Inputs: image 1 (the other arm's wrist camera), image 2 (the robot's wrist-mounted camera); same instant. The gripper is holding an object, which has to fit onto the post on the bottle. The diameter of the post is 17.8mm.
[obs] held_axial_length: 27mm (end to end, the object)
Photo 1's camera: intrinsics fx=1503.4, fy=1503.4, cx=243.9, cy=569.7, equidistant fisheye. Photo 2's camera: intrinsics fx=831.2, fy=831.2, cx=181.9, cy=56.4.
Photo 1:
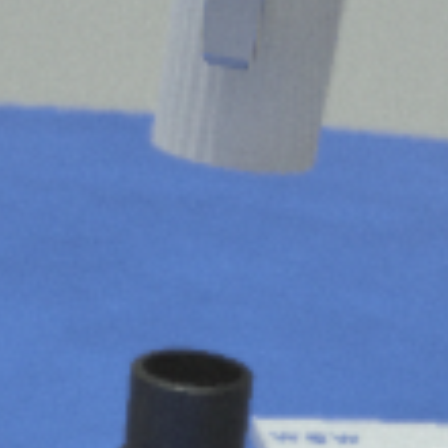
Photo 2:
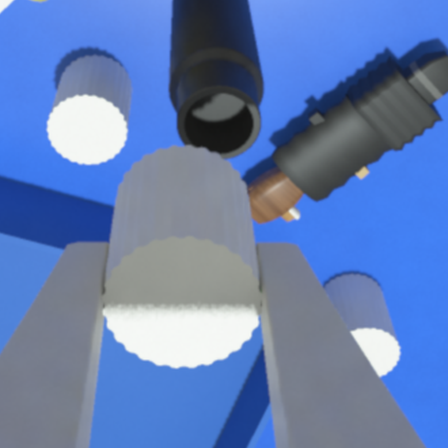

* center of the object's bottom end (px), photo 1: (232, 152)
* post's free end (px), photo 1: (192, 368)
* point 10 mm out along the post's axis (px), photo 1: (199, 301)
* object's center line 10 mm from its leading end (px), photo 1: (244, 84)
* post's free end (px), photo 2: (218, 124)
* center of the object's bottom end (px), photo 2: (182, 204)
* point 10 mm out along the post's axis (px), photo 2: (220, 149)
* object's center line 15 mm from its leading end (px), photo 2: (182, 255)
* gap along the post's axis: 30 mm
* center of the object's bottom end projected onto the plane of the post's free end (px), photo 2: (182, 118)
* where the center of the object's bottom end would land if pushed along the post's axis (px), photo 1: (211, 354)
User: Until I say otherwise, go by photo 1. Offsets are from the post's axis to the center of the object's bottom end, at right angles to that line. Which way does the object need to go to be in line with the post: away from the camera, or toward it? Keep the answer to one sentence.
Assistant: It needs to go toward the camera.
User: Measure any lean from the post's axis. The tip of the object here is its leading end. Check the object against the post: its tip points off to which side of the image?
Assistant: Left
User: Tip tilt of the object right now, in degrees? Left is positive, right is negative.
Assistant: +3.3°
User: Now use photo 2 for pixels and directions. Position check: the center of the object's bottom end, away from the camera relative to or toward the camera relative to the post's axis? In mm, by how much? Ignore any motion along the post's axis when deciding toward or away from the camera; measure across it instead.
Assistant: 2 mm toward
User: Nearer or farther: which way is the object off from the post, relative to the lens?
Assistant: Nearer
